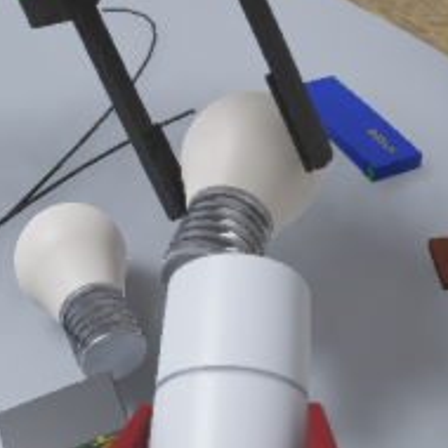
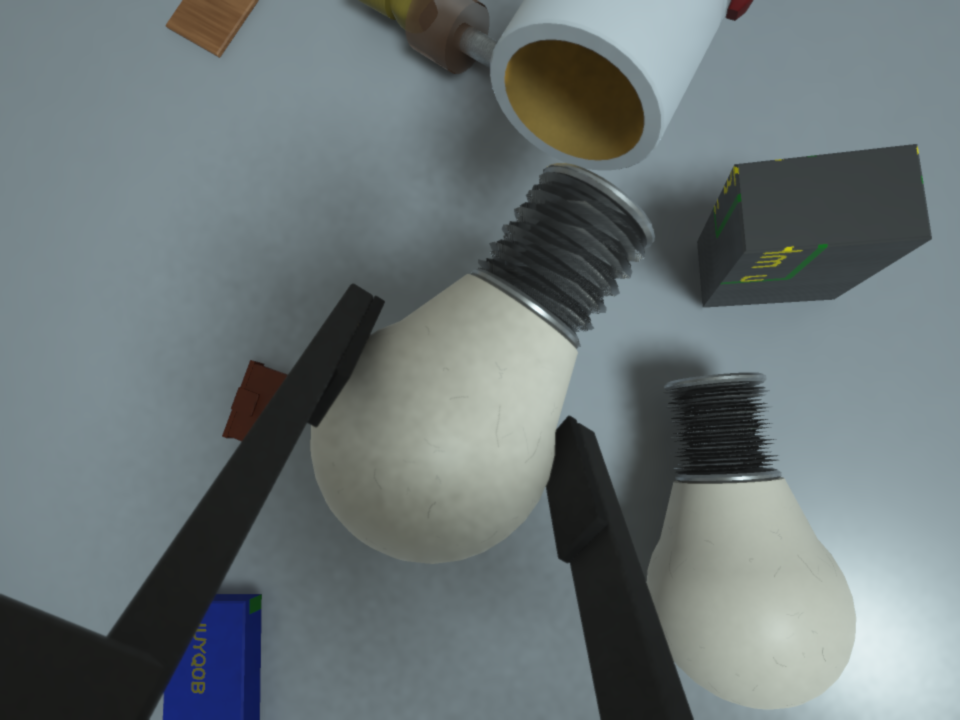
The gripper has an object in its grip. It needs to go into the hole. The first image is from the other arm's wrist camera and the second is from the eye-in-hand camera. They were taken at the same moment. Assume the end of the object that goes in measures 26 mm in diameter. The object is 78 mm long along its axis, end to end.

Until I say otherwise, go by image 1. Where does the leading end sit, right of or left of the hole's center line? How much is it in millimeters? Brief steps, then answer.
Leading end at (204, 285), hole at (239, 292)
Gap along the axis ≈ 9.2 mm
Pushed straight in, it lands at (201, 315)
Its miss has a component of 36.1 px left
Scale that way ≈ 4.03 px/mm
Offset = 36.1 / 4.03 = 9.0 mm
=> left, 9.0 mm

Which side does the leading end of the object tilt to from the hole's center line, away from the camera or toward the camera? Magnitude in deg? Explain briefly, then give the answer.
Leading end at (204, 285)
50 mm back along its center line: (249, 170)
If it were straight, that would be at (220, 147)
The difference has a component of 16.9 px away from the camera
At about 2.16 px/mm, that's 16.9 / 2.16 = 7.8 mm
Its rear end leans asin(7.8 / 50) = 9° that way, so its leading end points toward the camera
=> toward, 9 deg

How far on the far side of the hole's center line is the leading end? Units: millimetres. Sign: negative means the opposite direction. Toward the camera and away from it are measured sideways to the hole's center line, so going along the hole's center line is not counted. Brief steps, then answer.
Image 1: leading end at (204, 285), hole at (239, 292)
Image 2: leading end at (600, 203), hole at (571, 106)
Let g be the gap along the axis, d the offset away from image 1's camera, and s the offset to the right in image 1
s ≈ -9.0 mm
In image 1 it looks 1.3 mm out along the axis: 0.86 g - 0.51 d - 0.02 s = 1.3
In image 2 it looks 11.9 mm out along the axis: 0.79 g + 0.54 d + 0.28 s = 11.9
Solving: g = 9.2 mm, d = 13.3 mm
=> 13.3
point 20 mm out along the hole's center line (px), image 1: (244, 226)
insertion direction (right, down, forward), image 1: [-0.02, 0.90, -0.43]
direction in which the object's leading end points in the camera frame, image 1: [-0.19, 0.79, -0.58]
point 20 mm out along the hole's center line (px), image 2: (521, 193)
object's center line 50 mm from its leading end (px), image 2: (449, 415)
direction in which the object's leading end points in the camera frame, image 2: [0.58, -0.81, -0.01]
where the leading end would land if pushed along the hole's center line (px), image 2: (620, 166)

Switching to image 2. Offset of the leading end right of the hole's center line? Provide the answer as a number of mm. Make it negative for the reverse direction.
13.4
